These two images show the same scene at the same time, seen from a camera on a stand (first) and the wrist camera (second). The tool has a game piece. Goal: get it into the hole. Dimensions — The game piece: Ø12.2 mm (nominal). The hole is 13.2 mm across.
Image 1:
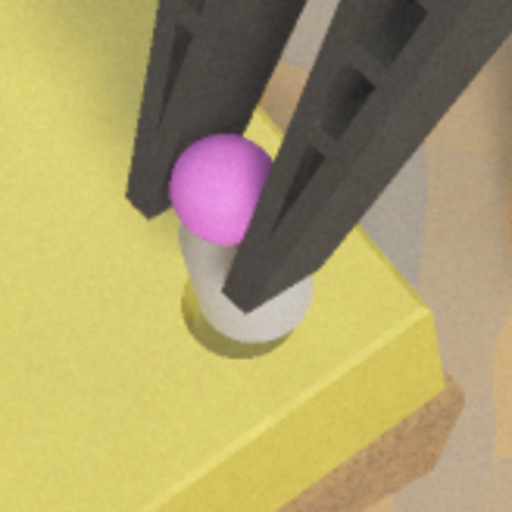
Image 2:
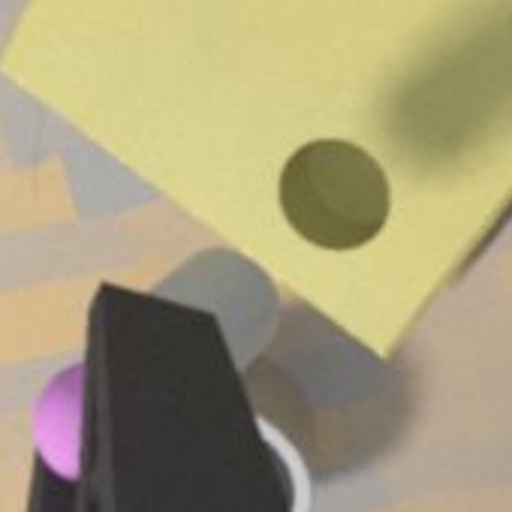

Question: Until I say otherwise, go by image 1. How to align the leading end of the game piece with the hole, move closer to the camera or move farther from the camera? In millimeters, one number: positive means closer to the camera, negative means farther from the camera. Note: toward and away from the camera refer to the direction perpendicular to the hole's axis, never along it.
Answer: -6
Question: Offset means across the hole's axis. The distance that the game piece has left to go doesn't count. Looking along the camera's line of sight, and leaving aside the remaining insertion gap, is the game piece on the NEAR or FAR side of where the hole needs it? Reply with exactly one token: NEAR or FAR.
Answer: NEAR
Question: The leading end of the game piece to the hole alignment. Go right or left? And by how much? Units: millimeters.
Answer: 2 mm left
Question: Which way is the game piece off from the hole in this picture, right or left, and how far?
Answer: Right, 2 mm
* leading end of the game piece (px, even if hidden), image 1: (254, 288)
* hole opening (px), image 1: (241, 302)
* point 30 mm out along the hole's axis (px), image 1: (213, 210)
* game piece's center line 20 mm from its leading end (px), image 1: (236, 225)
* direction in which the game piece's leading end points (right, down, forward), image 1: [0.27, 0.40, 0.87]
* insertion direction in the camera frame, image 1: [0.27, 0.40, 0.87]
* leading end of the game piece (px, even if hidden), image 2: (226, 301)
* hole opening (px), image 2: (333, 195)
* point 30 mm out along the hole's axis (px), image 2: (232, 287)
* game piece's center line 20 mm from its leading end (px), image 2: (145, 376)
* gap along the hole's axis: 22 mm
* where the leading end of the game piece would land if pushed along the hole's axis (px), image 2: (298, 235)
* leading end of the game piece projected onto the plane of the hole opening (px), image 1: (273, 351)
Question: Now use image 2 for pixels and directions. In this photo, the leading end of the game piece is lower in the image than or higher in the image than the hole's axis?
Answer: lower
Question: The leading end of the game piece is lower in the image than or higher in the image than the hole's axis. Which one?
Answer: lower
